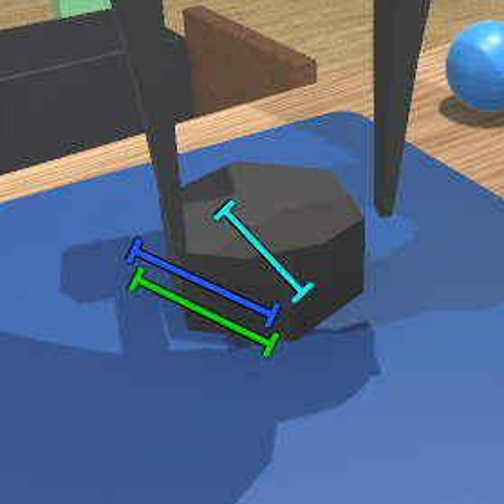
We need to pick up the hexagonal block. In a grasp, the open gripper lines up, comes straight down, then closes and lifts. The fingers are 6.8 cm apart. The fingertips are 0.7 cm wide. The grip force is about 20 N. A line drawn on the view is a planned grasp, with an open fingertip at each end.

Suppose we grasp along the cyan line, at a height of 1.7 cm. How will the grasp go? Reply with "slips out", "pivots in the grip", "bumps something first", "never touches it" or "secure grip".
bumps something first
